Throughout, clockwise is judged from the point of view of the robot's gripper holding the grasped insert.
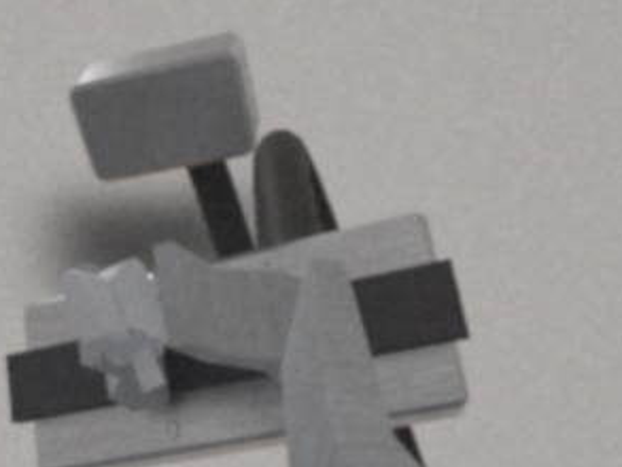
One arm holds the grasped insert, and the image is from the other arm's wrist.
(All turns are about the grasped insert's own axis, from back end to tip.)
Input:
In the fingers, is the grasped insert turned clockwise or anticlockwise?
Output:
Clockwise
